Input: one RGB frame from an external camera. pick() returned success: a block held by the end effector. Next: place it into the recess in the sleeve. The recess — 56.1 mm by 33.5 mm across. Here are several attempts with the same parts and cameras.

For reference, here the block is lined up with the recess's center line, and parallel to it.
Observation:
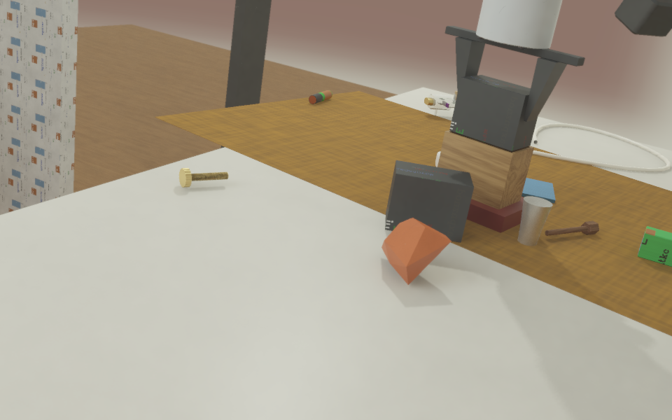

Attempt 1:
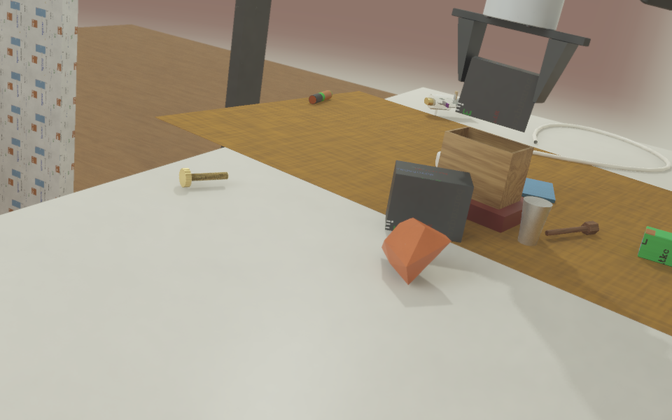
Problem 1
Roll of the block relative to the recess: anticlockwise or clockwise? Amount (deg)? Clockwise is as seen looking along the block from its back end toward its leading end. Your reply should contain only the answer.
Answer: anticlockwise, 23 degrees
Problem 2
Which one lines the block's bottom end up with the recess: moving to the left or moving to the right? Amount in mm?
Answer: right, 2.6 mm
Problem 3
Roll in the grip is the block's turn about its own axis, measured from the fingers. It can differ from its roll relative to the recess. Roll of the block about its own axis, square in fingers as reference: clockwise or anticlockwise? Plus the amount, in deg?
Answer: anticlockwise, 24 degrees
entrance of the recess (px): [489, 139]
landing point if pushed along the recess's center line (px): [486, 136]
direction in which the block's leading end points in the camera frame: [-0.25, 0.92, 0.30]

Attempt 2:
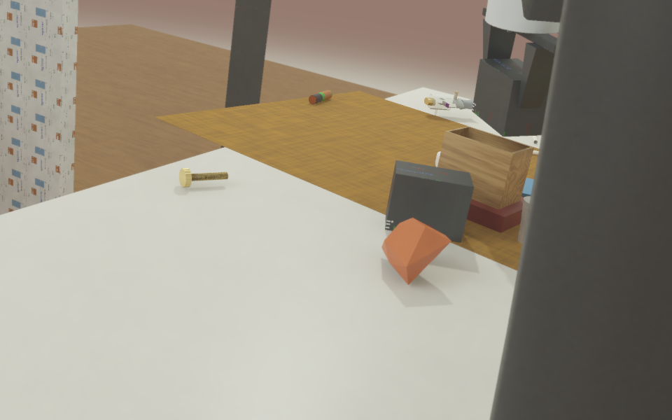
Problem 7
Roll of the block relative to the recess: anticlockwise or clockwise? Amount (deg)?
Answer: clockwise, 35 degrees
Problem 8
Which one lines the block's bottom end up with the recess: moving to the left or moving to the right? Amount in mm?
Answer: left, 9.4 mm
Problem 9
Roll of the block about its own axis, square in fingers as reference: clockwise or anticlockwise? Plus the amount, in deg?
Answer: 0 degrees
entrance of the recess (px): [489, 139]
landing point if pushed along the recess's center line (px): [501, 142]
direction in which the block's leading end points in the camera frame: [-0.07, 0.89, 0.46]

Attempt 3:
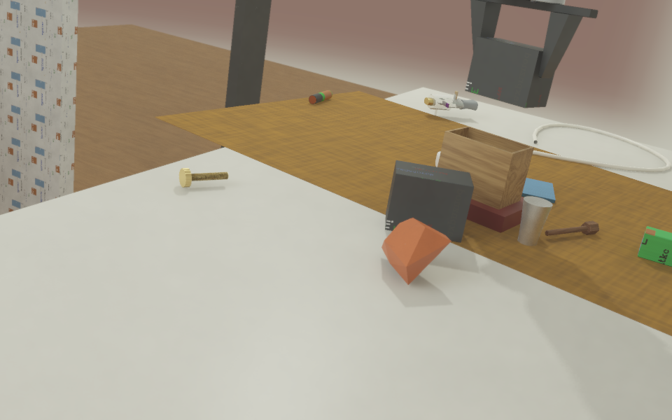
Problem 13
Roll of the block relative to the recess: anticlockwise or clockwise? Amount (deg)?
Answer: clockwise, 5 degrees
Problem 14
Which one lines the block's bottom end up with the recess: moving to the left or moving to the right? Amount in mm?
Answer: left, 4.5 mm
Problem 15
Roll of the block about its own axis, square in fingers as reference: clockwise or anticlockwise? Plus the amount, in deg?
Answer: 0 degrees
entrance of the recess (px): [489, 139]
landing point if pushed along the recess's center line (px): [496, 136]
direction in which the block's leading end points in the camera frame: [-0.16, 0.93, 0.32]

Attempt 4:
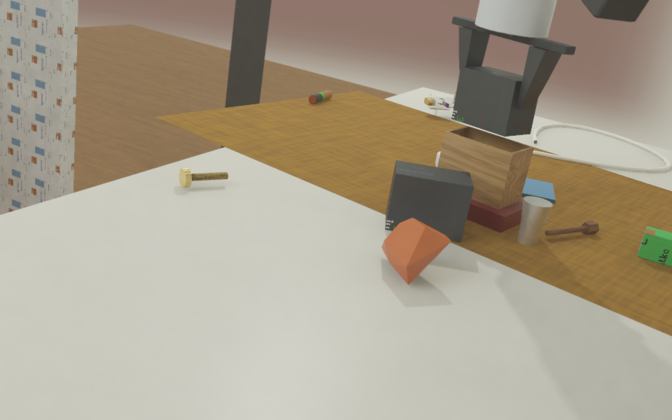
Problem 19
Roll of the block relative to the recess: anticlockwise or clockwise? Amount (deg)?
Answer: clockwise, 11 degrees
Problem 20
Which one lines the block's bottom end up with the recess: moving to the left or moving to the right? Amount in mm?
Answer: right, 1.6 mm
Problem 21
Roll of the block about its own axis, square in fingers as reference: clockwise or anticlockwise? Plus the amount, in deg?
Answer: 0 degrees
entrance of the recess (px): [489, 139]
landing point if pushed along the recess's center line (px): [488, 134]
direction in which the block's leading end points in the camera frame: [-0.12, 0.93, 0.34]

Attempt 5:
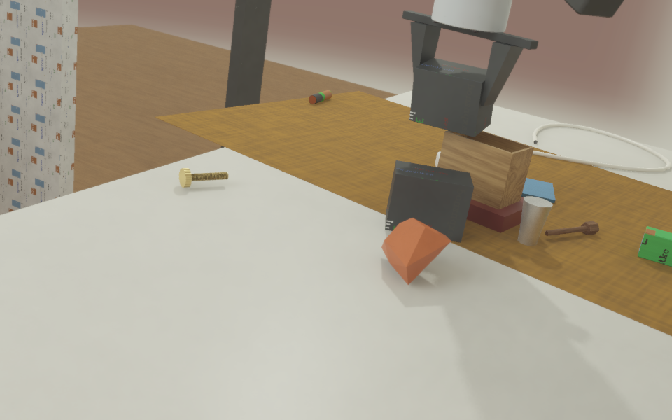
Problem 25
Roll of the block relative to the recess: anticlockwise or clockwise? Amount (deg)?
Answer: anticlockwise, 8 degrees
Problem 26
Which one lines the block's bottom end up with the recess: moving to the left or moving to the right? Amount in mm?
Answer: right, 33.1 mm
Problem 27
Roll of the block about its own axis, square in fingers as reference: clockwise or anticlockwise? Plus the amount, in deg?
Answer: anticlockwise, 8 degrees
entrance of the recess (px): [489, 139]
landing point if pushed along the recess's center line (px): [448, 131]
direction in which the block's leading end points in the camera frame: [-0.05, 0.88, 0.48]
